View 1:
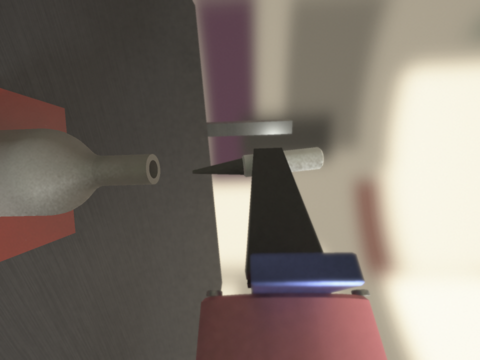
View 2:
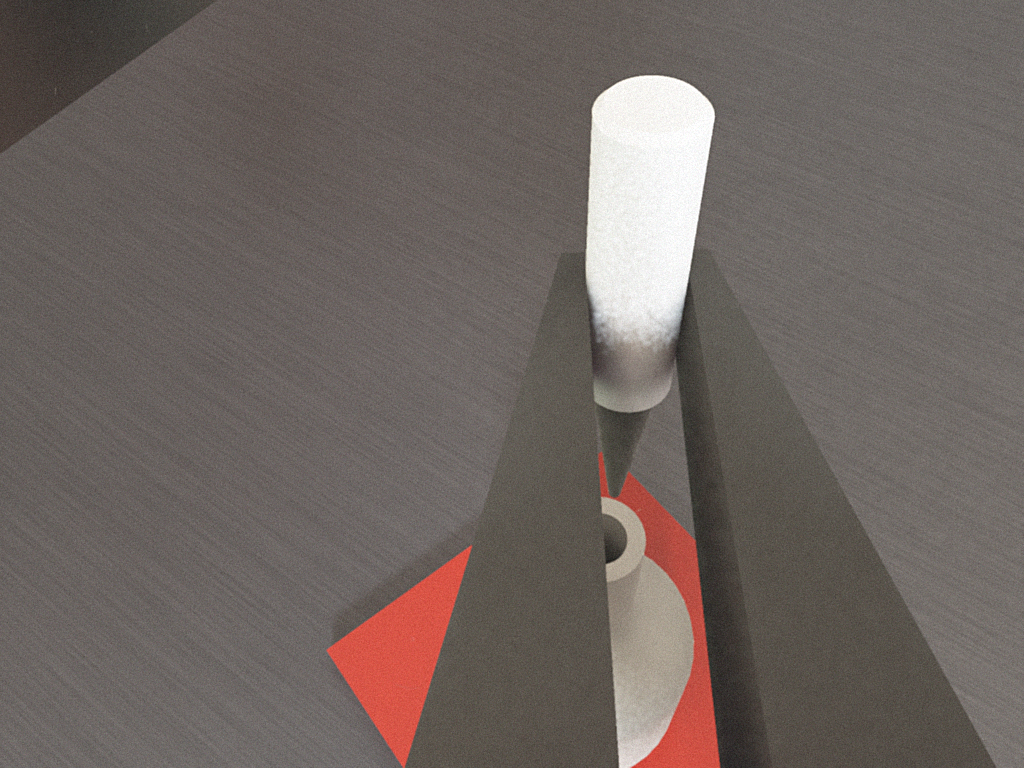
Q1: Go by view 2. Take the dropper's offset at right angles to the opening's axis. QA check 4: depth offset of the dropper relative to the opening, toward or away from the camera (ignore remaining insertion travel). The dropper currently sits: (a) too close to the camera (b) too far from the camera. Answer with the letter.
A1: a

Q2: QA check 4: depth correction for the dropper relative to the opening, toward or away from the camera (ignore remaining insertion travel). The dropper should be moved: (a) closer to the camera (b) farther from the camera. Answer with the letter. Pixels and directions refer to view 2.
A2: b

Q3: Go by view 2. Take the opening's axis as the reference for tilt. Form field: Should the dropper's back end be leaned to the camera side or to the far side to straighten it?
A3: The back end should be leaned 6.3° to the camera side.

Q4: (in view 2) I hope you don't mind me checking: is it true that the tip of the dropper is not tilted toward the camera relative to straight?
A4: No

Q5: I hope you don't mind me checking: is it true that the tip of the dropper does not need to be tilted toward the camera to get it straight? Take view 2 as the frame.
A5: Yes

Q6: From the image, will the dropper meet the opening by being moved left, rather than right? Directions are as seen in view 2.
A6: Yes

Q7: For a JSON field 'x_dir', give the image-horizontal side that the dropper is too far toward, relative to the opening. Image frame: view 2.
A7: right

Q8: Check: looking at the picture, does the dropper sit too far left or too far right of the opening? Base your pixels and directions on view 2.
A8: Too far right
